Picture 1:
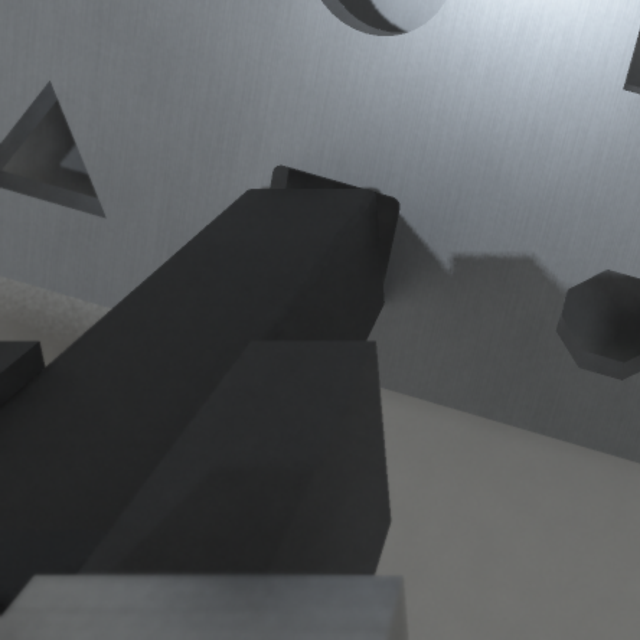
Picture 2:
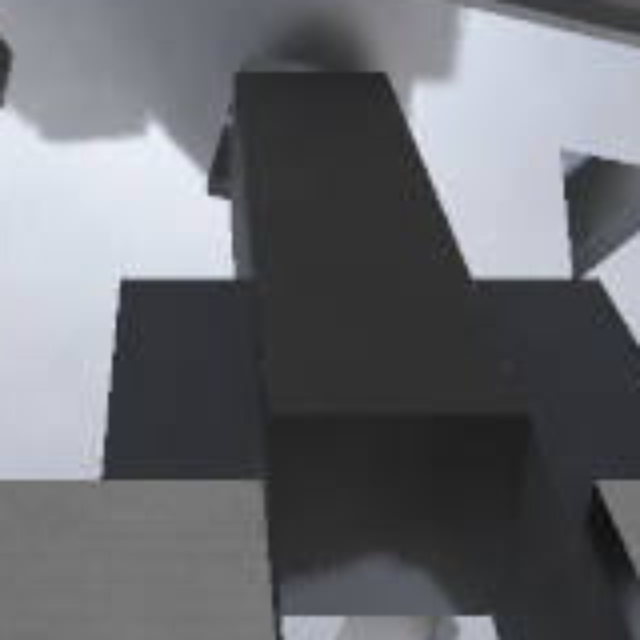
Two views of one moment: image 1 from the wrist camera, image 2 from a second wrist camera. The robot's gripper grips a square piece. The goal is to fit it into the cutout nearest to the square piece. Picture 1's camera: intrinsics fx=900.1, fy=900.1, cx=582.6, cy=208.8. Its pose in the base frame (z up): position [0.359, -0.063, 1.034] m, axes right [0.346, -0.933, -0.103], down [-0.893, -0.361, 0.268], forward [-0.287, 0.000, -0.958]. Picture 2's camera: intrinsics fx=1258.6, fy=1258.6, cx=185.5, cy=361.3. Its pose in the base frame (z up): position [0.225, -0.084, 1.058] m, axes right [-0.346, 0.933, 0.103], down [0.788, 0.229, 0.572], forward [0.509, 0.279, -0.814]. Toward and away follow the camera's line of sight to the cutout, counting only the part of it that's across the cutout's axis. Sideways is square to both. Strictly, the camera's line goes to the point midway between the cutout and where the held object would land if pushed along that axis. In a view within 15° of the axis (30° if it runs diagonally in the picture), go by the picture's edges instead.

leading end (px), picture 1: (315, 250)
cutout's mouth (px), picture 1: (326, 242)
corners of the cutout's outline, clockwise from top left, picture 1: (274, 162), (402, 199), (376, 319), (253, 283)
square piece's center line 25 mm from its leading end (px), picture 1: (269, 311)
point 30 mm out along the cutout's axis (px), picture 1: (250, 303)
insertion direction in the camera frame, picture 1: [0.10, -0.27, 0.96]
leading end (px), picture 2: (307, 145)
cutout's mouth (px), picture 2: (298, 141)
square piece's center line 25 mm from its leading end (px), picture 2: (322, 215)
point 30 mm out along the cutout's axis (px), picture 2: (337, 237)
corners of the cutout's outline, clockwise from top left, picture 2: (245, 51), (397, 84), (345, 222), (202, 195)
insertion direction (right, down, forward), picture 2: [-0.10, -0.57, 0.81]
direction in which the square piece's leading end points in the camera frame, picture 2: [0.00, -0.52, 0.85]
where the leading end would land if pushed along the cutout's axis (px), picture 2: (303, 137)
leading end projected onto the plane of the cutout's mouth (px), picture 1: (322, 245)

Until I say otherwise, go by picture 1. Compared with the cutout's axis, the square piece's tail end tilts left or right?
right

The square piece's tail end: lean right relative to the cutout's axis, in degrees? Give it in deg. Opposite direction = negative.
6

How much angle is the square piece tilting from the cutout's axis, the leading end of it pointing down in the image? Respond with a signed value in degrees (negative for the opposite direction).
-4

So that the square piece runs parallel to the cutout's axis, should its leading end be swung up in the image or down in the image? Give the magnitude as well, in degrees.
4 degrees down

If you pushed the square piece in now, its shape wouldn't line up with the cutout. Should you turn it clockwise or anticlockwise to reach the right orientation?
Turn it clockwise.

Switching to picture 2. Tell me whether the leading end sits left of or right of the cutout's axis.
right

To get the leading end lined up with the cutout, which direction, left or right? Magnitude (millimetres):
1.0 mm left
